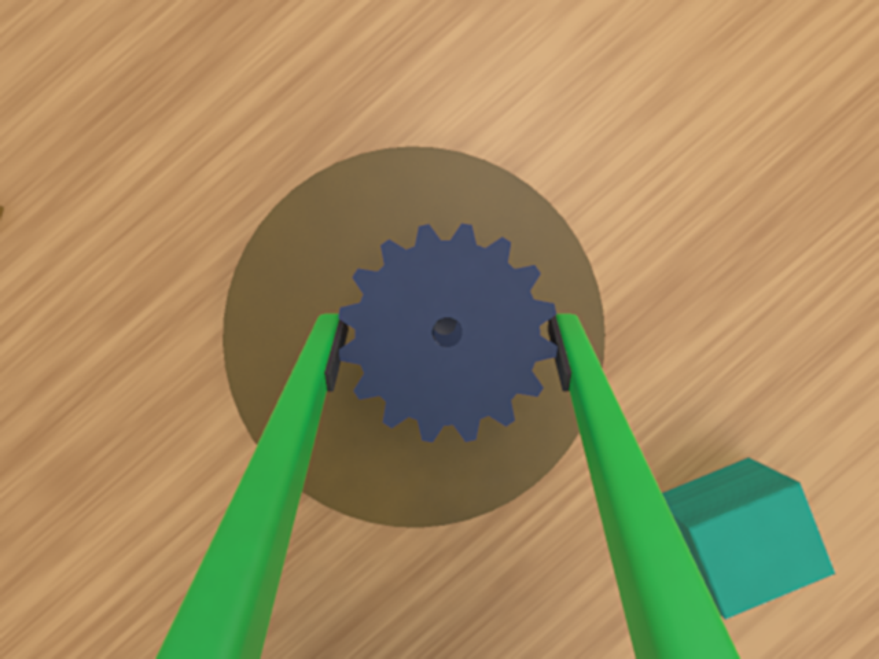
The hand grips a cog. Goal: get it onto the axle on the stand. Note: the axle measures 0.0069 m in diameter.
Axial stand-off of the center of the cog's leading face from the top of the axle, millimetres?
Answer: Hard to tell from nearly end-on: roughly 11 to 30 mm. A look from the side would settle it.
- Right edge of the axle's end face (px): [456, 322]
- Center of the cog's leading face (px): [448, 332]
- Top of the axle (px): [444, 322]
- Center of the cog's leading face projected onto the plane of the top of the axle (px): [446, 330]

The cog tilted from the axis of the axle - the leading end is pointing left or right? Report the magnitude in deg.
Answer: 3 degrees right

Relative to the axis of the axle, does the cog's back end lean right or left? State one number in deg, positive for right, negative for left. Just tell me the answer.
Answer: -3
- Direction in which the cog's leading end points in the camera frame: [0.03, 0.03, 1.00]
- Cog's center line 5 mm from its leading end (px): [447, 332]

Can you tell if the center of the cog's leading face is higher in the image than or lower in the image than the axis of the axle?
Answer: Lower

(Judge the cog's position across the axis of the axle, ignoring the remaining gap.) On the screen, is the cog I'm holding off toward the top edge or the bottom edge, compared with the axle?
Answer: bottom
